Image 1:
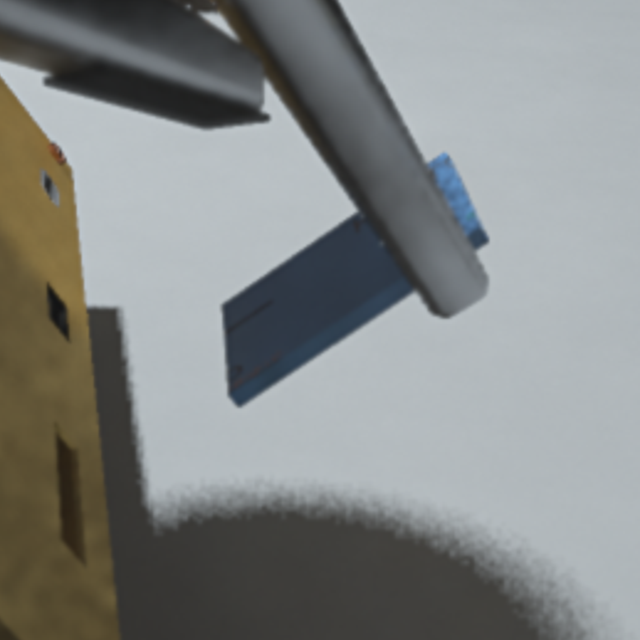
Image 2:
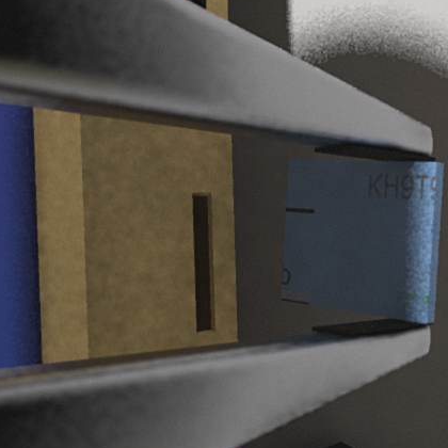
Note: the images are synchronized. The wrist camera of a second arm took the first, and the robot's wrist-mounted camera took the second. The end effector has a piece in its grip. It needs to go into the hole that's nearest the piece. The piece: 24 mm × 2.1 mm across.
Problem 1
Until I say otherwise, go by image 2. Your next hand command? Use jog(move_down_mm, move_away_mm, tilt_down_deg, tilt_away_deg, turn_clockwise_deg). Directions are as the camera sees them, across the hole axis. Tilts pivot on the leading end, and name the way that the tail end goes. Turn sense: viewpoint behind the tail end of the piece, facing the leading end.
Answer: jog(6.4, 0.8, -3, 2, -3)
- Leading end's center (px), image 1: (228, 354)
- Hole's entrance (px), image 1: (69, 490)
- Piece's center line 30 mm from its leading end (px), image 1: (451, 204)
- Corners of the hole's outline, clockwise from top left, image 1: (57, 426), (74, 446), (83, 562), (63, 540)
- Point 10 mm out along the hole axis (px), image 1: (142, 443)
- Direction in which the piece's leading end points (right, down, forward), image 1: [-0.81, 0.54, 0.23]
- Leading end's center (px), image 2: (288, 229)
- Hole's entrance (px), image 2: (204, 263)
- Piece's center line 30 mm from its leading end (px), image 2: (425, 242)
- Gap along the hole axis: 2.26 cm
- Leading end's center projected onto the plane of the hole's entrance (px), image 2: (201, 229)
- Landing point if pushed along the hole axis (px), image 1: (66, 460)
